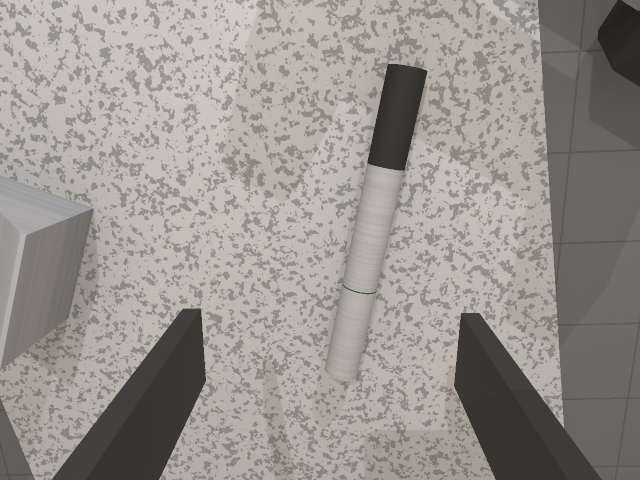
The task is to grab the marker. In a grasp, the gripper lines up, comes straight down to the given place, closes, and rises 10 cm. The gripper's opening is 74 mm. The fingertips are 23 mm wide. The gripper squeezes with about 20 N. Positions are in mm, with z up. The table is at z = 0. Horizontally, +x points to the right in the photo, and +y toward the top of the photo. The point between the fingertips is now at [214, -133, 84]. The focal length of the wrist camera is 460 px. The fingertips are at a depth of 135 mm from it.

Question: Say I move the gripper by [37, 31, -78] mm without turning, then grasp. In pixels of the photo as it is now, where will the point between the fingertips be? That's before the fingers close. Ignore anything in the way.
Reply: [415, 195]

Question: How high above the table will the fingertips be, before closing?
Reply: 6 mm

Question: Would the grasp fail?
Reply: No

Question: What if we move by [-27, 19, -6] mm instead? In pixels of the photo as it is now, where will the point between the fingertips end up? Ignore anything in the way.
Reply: [238, 277]

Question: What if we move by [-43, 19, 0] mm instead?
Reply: [178, 283]

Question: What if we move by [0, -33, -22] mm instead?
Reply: [329, 399]

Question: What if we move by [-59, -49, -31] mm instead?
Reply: [177, 418]
